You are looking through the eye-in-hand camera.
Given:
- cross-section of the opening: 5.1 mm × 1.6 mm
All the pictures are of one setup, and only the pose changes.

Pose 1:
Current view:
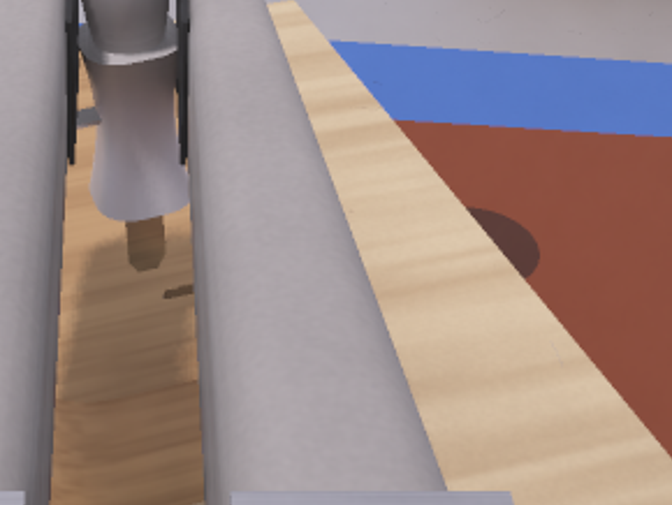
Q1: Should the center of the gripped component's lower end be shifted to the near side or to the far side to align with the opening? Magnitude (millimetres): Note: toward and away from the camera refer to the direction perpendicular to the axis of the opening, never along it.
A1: 0 mm

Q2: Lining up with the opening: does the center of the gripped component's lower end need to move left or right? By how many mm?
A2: right, 4 mm

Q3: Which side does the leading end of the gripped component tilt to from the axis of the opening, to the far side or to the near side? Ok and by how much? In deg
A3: near side, 2°

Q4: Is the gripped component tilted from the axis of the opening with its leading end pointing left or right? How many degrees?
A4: right, 4°

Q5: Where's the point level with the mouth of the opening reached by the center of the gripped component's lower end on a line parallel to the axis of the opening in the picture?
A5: (147, 288)

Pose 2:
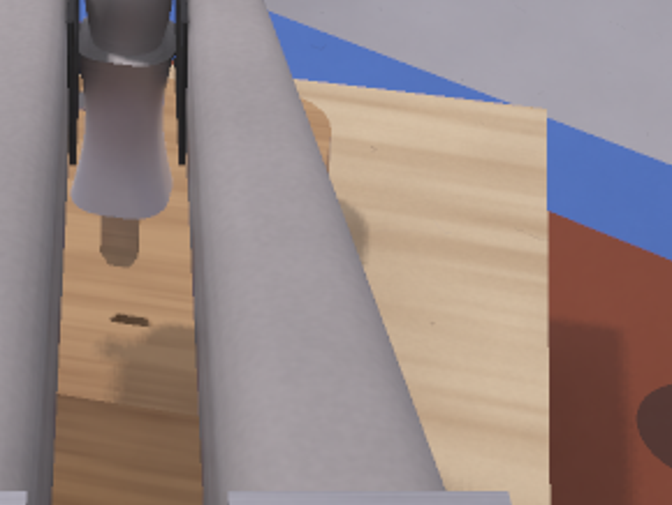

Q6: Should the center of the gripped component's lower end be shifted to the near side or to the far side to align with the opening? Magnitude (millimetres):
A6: far side, 5 mm

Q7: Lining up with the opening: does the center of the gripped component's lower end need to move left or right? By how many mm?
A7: right, 1 mm

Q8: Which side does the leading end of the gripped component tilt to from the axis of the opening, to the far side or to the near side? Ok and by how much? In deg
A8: 0°

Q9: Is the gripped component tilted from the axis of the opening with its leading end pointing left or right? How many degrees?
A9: left, 2°

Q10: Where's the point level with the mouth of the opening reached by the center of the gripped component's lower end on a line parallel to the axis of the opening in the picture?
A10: (119, 349)

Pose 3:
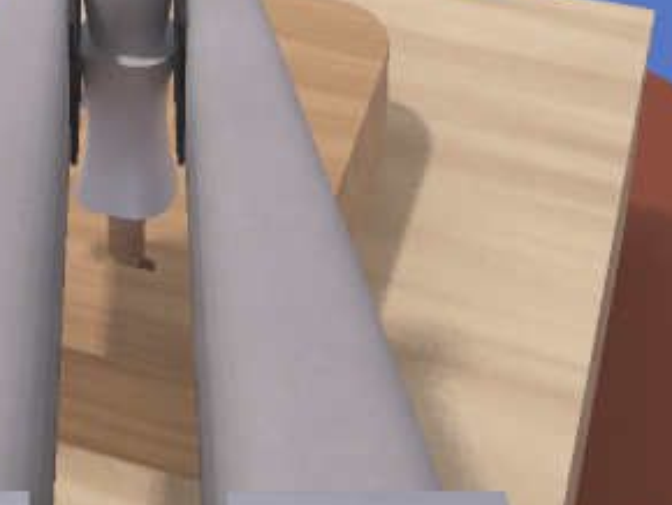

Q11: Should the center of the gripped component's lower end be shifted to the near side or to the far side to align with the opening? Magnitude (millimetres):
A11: far side, 3 mm

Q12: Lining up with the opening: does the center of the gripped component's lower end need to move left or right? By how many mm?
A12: right, 1 mm

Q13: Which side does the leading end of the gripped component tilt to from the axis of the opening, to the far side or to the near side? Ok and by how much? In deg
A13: near side, 9°

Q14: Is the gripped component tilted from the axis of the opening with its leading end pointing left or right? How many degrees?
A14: left, 4°

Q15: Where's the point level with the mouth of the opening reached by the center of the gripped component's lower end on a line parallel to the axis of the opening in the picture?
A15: (128, 280)

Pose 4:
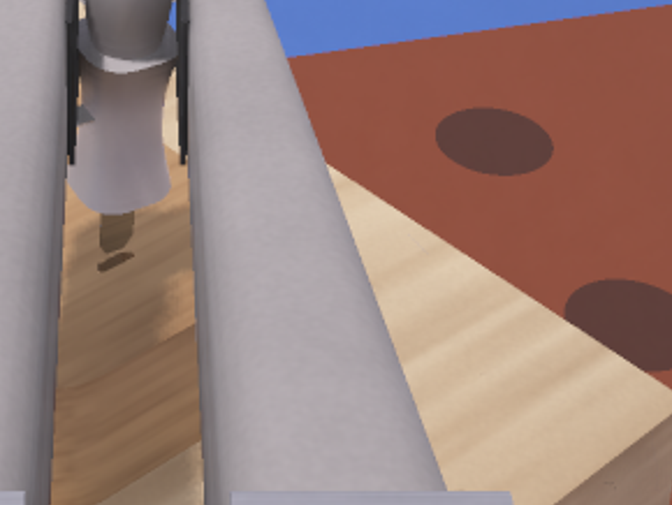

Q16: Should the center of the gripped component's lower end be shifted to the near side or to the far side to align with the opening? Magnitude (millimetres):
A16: 0 mm

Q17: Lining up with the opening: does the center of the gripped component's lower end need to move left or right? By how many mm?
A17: 0 mm

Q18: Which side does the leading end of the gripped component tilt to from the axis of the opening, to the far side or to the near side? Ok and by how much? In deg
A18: far side, 5°

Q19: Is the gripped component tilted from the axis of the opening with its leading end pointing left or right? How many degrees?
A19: left, 3°

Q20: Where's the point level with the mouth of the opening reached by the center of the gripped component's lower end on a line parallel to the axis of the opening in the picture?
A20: (113, 260)

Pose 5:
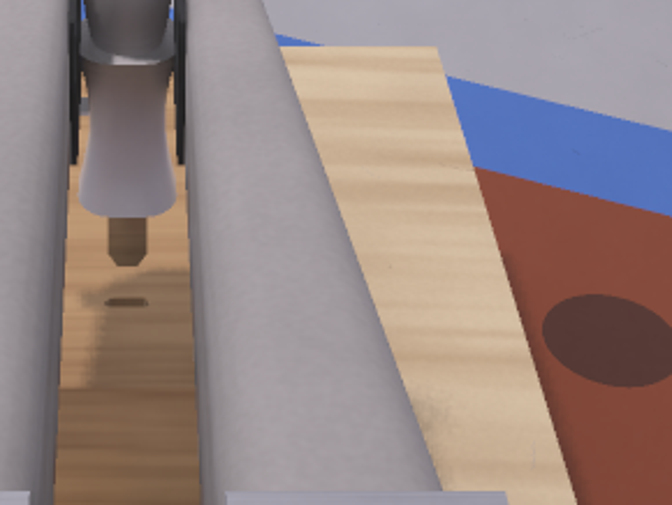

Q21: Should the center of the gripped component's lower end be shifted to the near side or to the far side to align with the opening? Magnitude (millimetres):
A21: 0 mm

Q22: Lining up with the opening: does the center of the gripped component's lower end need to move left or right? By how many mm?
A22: 0 mm

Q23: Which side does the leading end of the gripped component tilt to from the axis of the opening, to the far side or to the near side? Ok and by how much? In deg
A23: 0°

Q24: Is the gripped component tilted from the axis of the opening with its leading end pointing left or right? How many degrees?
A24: 0°

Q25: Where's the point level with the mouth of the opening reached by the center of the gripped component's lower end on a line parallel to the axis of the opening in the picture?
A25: (127, 301)

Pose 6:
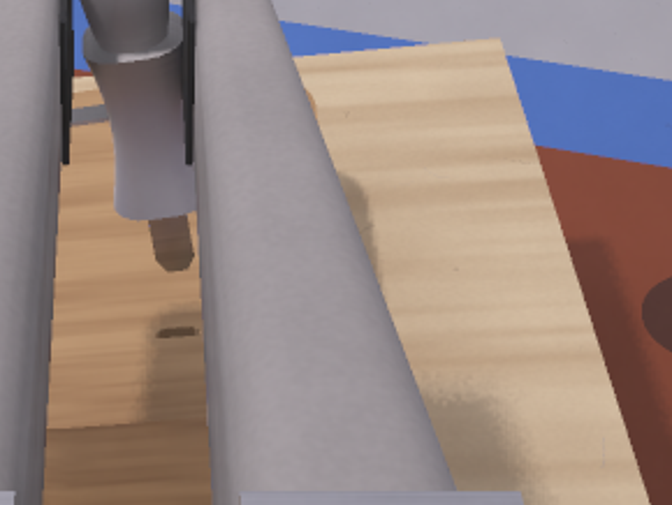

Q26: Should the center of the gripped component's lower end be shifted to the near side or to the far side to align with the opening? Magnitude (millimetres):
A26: far side, 2 mm

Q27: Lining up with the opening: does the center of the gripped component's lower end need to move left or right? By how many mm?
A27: left, 1 mm

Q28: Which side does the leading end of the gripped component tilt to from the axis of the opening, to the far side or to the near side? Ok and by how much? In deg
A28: near side, 3°

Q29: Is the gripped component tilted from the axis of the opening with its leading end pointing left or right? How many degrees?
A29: right, 2°

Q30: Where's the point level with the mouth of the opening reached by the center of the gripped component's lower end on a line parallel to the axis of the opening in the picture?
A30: (188, 339)

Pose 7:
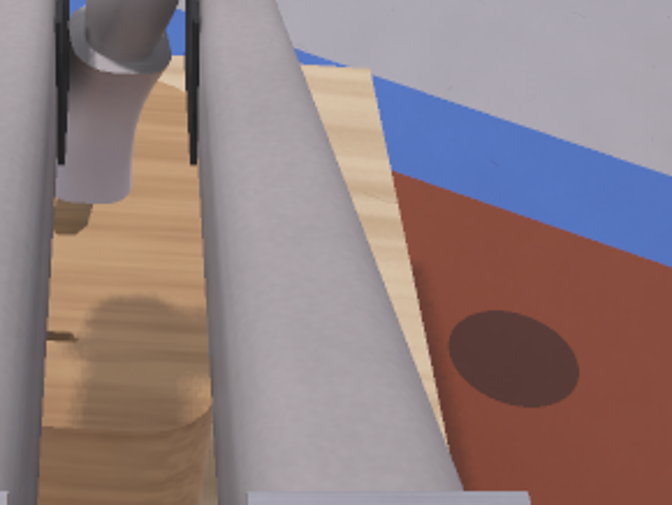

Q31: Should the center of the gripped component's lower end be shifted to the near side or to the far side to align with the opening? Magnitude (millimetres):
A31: near side, 3 mm

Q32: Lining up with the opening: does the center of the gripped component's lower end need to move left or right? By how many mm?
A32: 0 mm

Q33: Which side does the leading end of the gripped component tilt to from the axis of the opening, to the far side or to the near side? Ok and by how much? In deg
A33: far side, 5°

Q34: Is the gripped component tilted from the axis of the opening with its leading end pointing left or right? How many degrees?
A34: left, 8°

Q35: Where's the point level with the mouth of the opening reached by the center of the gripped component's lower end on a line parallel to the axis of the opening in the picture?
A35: (57, 320)

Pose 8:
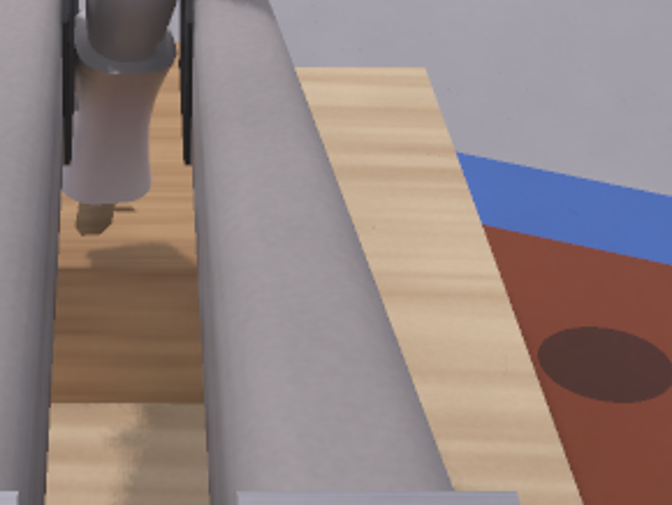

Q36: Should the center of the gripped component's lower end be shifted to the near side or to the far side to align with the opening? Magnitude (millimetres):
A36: far side, 10 mm

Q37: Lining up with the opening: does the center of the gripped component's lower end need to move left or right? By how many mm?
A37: right, 3 mm

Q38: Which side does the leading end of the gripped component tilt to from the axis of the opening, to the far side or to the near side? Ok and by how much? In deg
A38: far side, 19°

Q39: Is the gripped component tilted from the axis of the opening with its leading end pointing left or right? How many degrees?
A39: left, 7°

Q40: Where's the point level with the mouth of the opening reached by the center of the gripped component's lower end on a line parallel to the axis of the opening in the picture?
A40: (91, 250)
